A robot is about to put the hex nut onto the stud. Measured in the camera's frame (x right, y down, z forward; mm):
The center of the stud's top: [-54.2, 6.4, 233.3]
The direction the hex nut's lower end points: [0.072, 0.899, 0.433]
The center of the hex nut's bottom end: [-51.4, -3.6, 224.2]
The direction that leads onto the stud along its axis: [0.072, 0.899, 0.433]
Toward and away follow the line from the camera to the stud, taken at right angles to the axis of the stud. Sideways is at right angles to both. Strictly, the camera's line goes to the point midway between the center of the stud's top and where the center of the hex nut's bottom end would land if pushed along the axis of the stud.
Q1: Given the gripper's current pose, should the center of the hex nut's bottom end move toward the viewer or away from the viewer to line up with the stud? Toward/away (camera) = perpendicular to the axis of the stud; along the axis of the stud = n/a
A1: away

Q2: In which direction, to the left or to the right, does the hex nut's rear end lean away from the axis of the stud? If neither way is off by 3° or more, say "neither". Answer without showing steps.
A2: neither

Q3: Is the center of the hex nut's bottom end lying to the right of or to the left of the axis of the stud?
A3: right
